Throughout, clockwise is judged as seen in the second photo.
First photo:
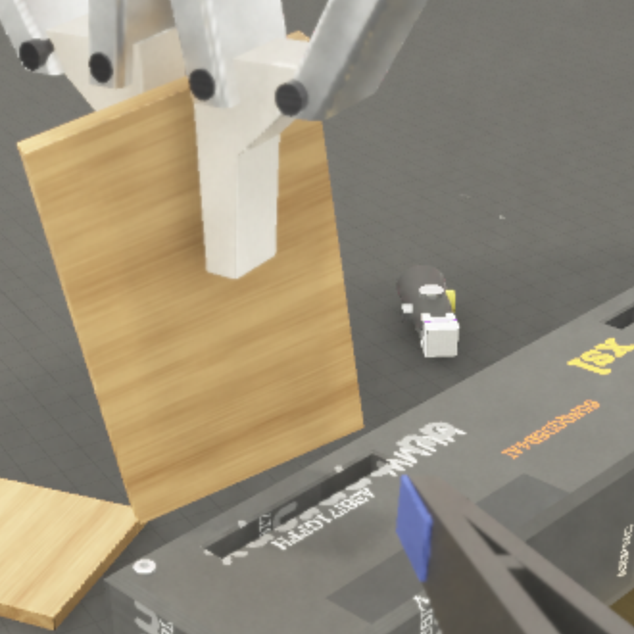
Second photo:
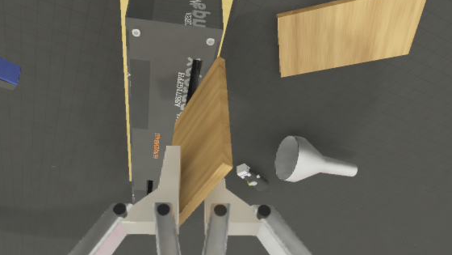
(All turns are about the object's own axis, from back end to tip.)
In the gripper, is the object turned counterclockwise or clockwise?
Clockwise
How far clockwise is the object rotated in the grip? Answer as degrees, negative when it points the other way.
29.0
